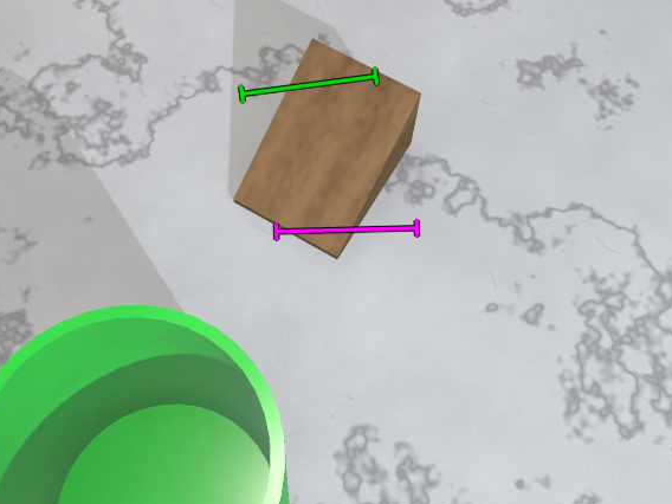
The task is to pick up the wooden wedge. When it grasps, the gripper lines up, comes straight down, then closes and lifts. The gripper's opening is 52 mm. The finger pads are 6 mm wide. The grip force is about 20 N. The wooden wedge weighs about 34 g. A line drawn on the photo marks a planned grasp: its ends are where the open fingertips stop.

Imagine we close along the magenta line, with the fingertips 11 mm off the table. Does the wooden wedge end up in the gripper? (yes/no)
no
